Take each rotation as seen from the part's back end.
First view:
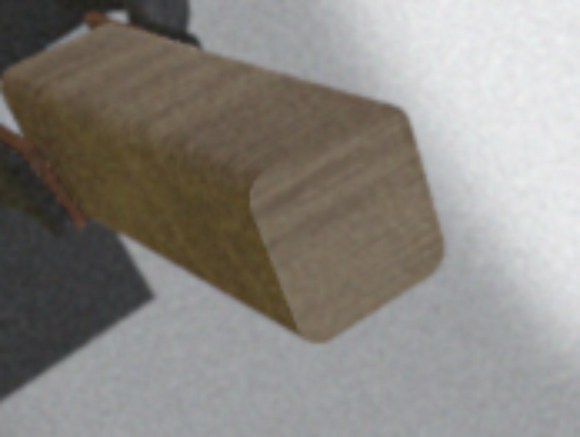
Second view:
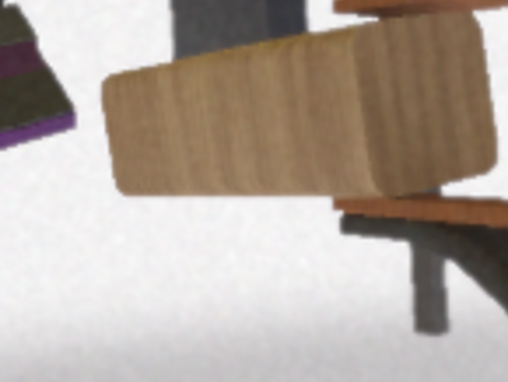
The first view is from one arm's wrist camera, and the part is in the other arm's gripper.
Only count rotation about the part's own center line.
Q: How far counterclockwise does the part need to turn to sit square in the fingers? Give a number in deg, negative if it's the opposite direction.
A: -9
